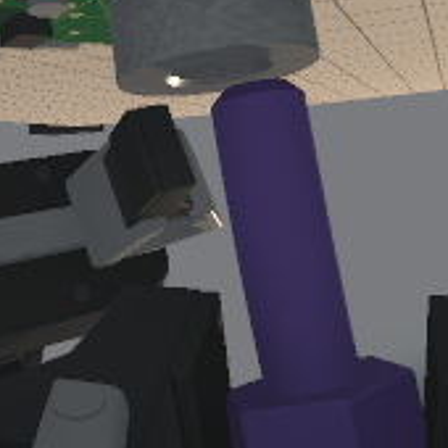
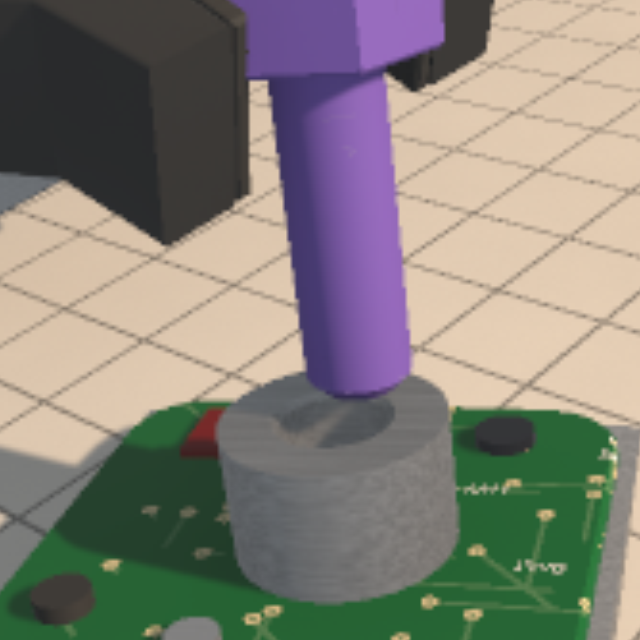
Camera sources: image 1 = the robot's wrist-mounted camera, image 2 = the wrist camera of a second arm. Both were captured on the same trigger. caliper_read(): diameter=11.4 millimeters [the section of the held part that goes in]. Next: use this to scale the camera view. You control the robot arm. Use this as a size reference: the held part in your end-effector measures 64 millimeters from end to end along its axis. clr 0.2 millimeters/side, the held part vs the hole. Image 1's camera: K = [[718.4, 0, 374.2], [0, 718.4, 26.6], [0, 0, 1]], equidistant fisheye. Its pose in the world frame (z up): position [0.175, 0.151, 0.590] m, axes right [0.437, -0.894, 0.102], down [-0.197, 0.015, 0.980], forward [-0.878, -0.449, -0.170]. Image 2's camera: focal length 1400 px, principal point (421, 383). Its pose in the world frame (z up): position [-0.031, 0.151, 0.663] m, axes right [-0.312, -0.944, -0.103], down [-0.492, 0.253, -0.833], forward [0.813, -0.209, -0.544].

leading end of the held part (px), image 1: (255, 86)
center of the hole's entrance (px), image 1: (219, 72)
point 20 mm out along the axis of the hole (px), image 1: (247, 238)
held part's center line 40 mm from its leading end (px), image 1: (320, 415)
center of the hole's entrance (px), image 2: (332, 417)
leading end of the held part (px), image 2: (360, 384)
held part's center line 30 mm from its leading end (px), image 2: (330, 109)
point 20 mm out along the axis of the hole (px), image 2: (311, 241)
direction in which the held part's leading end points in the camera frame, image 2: [0.08, 0.89, 0.44]
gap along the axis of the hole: 0.24 cm
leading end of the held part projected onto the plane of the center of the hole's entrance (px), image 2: (363, 404)
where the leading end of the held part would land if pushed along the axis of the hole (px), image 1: (252, 67)
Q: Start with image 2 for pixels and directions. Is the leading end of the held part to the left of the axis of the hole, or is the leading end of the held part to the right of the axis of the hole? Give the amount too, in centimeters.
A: right, 0.34 cm
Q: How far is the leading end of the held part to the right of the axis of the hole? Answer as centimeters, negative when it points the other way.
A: 0.34
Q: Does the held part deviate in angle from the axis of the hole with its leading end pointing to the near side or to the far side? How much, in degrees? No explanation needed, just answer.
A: 0 deg
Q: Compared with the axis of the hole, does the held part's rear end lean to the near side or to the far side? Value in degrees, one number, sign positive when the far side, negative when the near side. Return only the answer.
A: 0
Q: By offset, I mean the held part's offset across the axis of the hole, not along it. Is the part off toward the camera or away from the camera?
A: away from the camera
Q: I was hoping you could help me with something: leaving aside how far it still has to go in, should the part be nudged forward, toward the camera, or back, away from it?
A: forward
